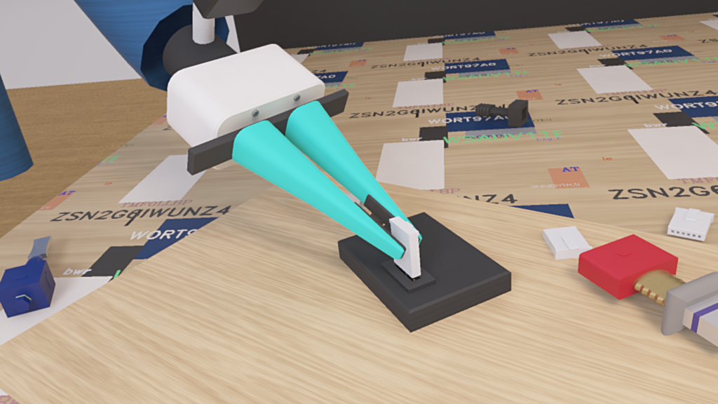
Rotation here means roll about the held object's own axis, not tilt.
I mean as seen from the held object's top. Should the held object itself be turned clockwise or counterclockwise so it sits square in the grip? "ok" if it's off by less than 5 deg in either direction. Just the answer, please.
Counterclockwise

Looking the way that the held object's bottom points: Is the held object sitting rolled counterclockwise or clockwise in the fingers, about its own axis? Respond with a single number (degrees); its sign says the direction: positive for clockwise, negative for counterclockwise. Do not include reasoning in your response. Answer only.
21
